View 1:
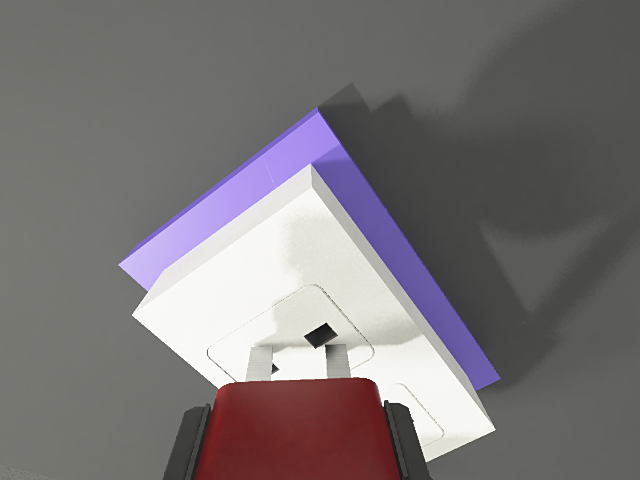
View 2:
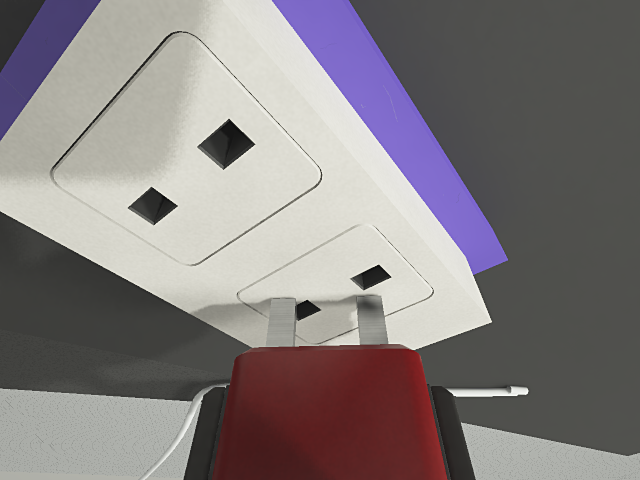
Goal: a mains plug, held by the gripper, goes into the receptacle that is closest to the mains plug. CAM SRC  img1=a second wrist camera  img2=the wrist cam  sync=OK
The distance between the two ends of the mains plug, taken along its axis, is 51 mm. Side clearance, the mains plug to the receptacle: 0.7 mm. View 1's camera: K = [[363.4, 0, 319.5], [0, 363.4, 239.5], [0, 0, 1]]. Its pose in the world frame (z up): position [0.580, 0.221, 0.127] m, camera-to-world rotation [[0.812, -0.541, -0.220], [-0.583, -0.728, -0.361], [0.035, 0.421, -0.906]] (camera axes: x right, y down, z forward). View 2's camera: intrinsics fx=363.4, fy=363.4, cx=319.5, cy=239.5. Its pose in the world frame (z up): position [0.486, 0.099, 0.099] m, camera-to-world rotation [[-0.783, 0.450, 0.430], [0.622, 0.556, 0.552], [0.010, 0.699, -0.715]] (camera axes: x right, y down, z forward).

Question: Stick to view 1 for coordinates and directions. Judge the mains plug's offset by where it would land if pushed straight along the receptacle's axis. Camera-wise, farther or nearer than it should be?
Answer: Nearer
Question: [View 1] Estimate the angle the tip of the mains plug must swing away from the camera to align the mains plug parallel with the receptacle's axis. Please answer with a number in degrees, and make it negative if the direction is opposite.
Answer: 1
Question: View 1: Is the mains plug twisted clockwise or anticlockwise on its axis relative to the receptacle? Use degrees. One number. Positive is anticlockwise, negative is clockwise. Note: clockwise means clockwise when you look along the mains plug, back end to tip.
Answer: -36
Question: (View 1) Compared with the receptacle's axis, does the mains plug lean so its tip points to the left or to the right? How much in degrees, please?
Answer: left, 1°
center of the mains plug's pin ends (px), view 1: (298, 349)
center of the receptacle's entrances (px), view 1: (291, 353)
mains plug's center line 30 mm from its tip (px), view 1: (298, 443)
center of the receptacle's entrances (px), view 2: (335, 295)
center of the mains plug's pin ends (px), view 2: (326, 300)
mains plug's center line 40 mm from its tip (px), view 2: (328, 477)
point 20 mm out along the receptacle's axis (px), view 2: (338, 368)
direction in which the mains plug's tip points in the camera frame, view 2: [0.00, -0.68, 0.73]
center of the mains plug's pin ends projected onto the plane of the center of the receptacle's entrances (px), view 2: (326, 299)
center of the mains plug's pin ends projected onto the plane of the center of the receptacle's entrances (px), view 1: (298, 348)
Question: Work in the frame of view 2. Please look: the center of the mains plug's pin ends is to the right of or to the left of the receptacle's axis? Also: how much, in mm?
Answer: left, 2.3 mm
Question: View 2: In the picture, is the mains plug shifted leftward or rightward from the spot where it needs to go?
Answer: It's shifted leftward.
